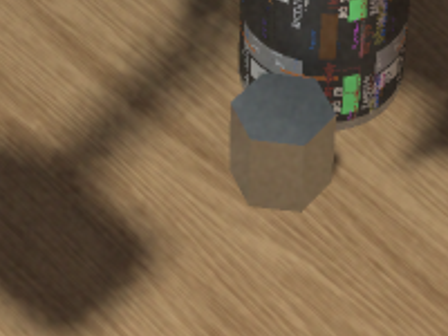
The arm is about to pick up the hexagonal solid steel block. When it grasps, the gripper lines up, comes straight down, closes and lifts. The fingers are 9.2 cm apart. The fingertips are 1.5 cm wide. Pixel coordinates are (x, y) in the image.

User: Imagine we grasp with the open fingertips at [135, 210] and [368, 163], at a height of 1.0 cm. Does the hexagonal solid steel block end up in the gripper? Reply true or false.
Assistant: true
